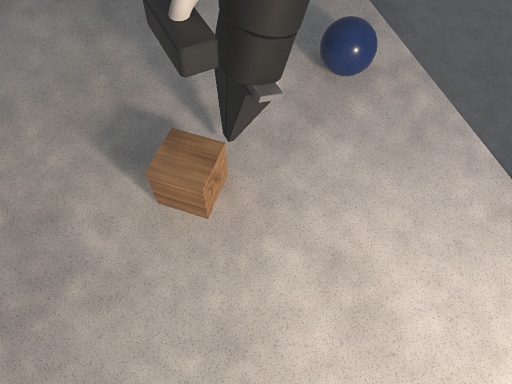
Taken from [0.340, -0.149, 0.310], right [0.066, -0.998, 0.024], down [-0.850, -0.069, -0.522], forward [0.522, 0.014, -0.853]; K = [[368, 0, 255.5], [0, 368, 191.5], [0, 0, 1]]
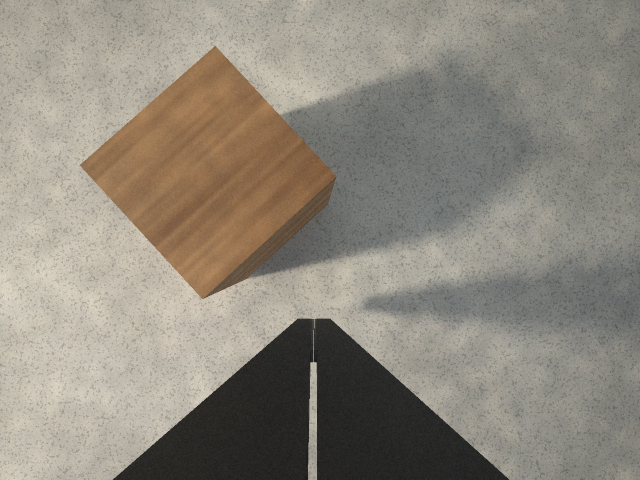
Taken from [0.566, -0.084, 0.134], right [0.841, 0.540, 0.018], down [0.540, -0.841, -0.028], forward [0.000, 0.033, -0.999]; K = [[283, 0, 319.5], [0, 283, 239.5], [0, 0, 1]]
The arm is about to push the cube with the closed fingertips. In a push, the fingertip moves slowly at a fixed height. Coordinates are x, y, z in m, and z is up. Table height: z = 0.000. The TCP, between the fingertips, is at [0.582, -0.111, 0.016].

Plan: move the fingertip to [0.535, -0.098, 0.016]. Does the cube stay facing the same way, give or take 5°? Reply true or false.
false

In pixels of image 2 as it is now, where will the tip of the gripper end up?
[234, 236]

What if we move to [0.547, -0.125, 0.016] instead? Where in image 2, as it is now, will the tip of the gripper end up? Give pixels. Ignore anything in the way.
[223, 307]

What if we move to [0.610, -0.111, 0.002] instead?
[363, 348]

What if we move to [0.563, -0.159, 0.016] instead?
[210, 397]

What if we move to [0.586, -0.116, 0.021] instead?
[315, 344]

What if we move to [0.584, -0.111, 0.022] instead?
[318, 330]
